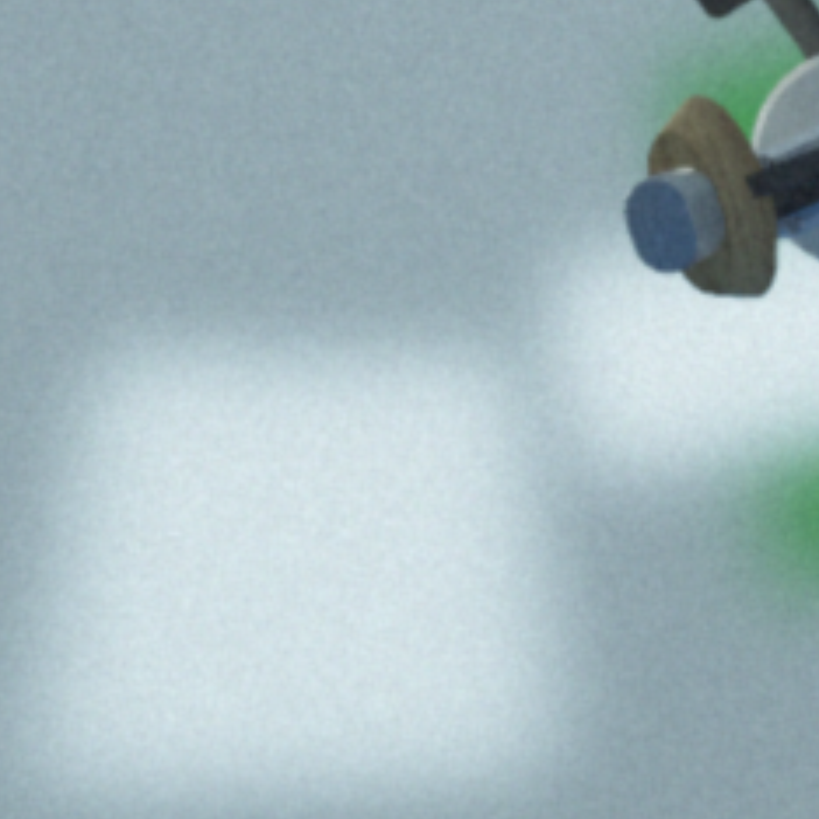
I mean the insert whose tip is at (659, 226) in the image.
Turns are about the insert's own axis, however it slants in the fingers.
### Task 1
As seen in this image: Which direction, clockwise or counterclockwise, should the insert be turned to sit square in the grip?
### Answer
Counterclockwise
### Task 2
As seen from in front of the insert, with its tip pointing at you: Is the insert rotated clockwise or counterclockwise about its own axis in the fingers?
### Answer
Clockwise
